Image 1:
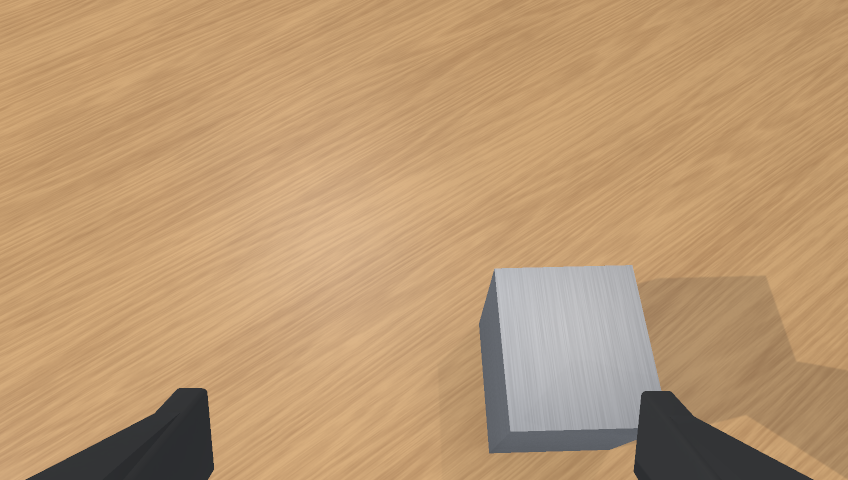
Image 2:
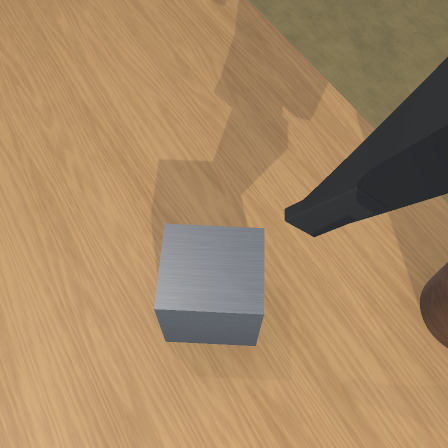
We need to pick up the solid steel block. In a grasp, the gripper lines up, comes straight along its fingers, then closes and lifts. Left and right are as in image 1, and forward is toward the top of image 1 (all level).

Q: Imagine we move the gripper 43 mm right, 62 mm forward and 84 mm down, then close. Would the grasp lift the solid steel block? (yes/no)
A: yes

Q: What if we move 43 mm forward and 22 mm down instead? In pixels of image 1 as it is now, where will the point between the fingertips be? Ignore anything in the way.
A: (423, 262)

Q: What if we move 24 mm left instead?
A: (288, 430)

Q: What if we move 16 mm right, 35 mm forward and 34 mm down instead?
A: (484, 311)

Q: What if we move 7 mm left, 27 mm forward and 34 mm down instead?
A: (395, 340)
